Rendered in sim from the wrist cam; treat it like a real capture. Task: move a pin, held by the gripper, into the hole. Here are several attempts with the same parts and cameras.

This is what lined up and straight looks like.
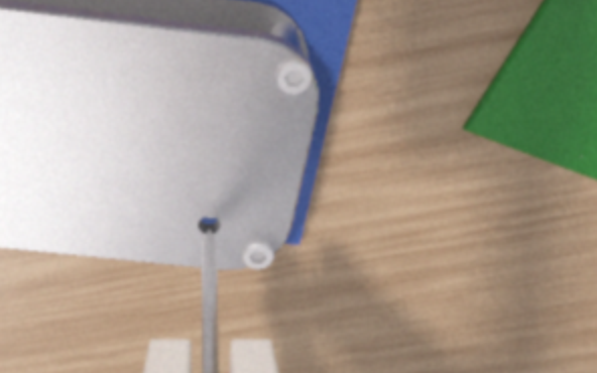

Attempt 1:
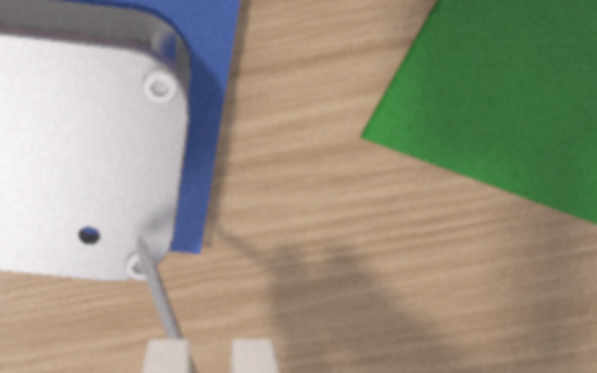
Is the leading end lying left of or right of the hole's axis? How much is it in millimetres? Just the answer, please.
right, 9 mm
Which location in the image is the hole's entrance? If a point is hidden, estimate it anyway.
[89, 235]
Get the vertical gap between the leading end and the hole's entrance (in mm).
0 mm

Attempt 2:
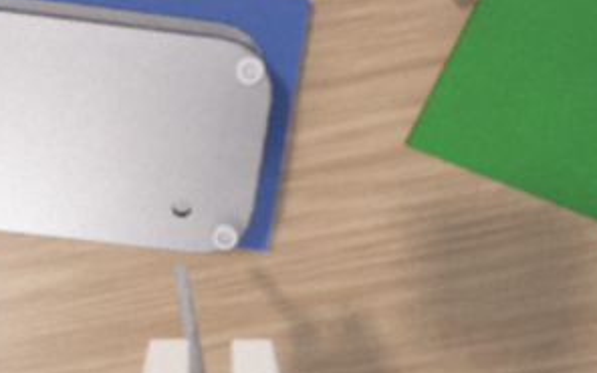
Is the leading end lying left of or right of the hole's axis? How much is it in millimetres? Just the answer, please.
0 mm
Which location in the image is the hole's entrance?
[181, 208]
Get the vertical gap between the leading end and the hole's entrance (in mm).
24 mm

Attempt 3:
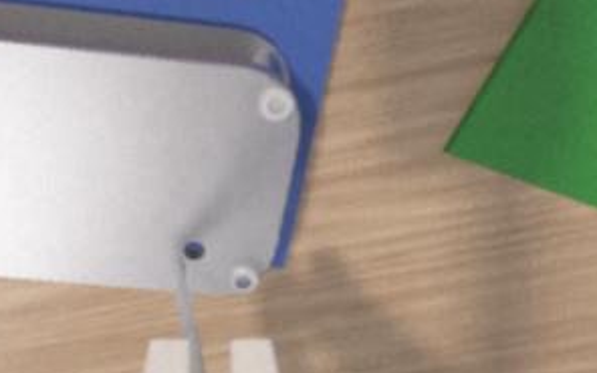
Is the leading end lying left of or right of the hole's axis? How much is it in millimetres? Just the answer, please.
left, 4 mm
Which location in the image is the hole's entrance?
[194, 251]
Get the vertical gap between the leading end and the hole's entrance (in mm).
0 mm

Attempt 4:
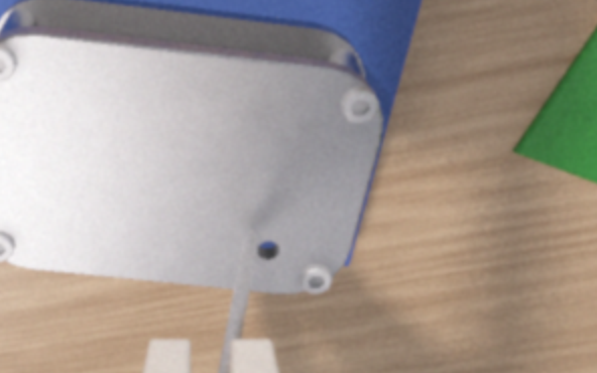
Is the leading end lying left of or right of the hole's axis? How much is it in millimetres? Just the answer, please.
left, 2 mm
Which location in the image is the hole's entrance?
[268, 250]
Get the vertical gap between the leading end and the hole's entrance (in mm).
0 mm

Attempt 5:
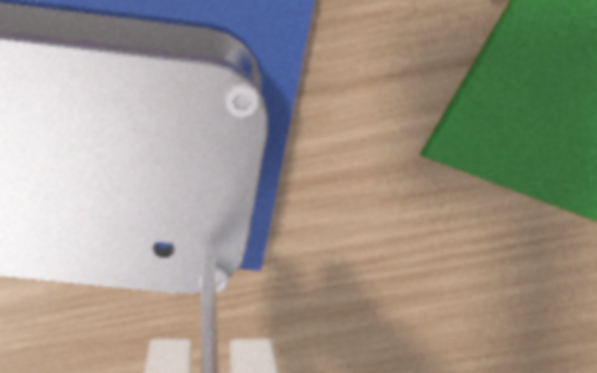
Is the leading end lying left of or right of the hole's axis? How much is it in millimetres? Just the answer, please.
right, 8 mm
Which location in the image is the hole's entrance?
[163, 248]
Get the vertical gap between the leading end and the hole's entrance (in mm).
0 mm

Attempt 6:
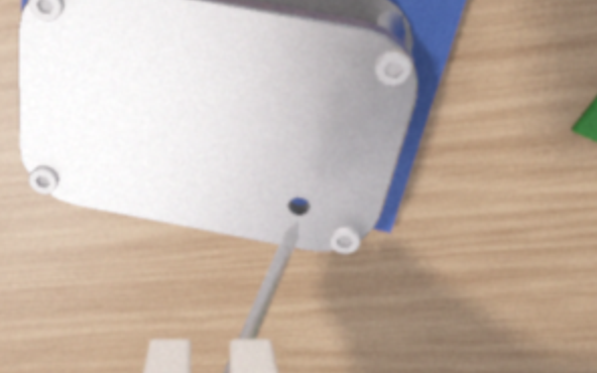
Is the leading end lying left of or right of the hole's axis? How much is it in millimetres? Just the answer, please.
0 mm
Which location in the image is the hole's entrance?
[299, 206]
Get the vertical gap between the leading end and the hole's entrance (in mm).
9 mm

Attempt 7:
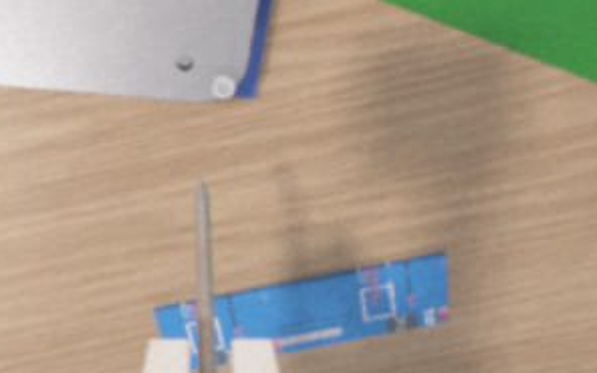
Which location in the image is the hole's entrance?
[185, 63]
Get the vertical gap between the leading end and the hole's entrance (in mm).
61 mm
